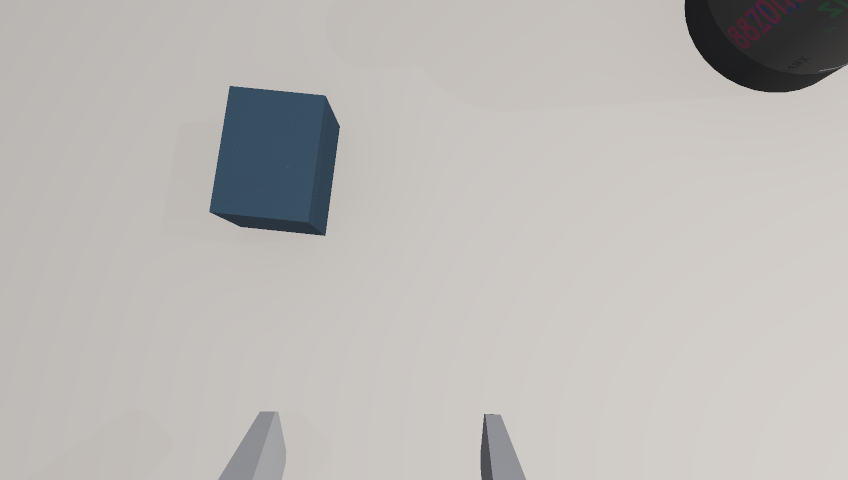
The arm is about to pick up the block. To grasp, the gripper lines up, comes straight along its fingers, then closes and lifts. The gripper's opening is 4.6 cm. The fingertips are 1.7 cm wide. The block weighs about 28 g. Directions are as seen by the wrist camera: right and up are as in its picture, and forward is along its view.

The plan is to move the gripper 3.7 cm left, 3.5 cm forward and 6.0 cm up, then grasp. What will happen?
It's held firmly, and lifts cleanly.

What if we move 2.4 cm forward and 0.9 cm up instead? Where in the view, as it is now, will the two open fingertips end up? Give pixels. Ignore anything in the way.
(305, 369) and (472, 371)
